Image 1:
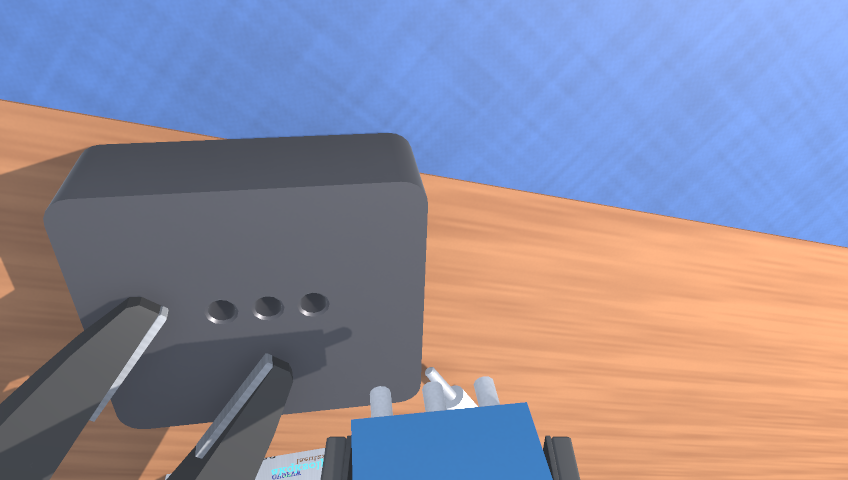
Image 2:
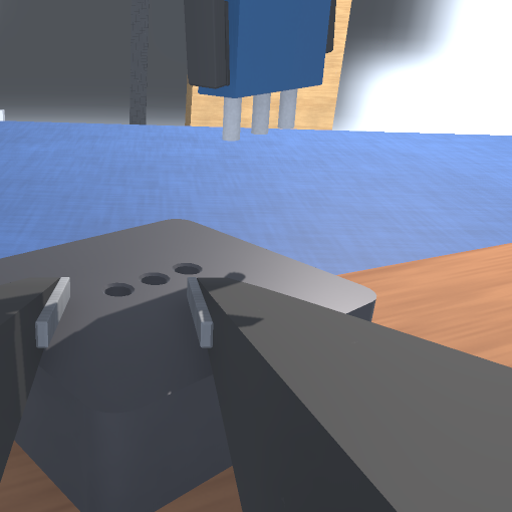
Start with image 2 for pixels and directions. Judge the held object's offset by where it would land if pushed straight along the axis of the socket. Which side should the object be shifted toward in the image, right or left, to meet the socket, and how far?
Left, 25.9 mm
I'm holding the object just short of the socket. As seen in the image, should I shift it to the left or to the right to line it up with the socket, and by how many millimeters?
To the left, 25.9 mm
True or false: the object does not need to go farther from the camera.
True
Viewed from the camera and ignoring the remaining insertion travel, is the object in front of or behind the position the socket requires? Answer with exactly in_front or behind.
behind
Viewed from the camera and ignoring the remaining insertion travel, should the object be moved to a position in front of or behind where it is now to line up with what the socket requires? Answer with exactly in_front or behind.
in_front
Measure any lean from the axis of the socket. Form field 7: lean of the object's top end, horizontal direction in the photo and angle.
Left, 2°
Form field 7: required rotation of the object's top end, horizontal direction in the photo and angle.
Right, 2°
